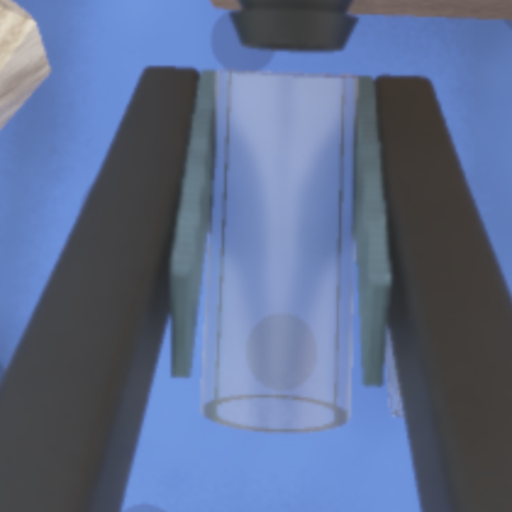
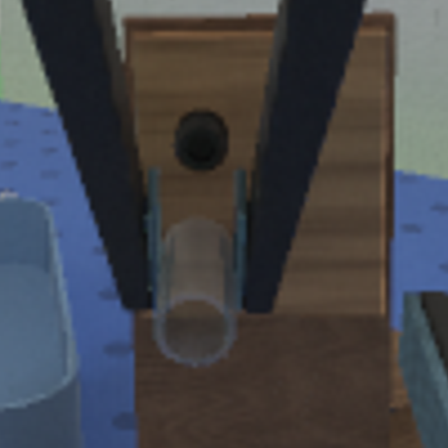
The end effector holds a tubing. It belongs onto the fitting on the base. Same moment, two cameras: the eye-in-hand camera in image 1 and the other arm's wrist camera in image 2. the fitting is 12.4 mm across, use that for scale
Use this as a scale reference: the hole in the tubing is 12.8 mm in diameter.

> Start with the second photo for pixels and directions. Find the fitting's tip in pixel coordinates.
(200, 149)
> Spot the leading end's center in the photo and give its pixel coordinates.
(198, 248)
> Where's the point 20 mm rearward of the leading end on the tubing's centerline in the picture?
(196, 292)
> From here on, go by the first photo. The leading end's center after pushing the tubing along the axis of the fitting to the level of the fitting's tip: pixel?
(287, 65)
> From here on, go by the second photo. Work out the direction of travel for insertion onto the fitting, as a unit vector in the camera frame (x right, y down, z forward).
[0.04, -0.18, 0.98]
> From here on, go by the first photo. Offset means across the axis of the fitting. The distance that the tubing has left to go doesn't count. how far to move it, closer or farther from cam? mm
closer, 23 mm
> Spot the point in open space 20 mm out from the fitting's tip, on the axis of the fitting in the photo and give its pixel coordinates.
(284, 274)
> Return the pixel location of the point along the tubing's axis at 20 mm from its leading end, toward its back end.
(280, 264)
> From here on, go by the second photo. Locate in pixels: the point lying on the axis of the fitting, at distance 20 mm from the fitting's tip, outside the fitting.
(199, 177)
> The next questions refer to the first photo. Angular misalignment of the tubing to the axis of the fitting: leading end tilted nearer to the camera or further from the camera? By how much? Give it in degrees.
Nearer, 4.4°
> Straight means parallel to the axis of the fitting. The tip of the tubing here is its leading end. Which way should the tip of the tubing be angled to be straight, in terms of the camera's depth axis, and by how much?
Away from the camera, 4.4°
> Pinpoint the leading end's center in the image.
(287, 72)
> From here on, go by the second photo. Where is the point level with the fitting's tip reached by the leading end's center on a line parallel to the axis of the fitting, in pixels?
(198, 247)
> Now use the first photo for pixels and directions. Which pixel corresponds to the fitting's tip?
(292, 47)
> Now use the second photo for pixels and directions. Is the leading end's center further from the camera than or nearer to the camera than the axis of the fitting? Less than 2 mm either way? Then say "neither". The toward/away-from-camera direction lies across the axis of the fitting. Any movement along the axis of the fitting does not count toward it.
Further
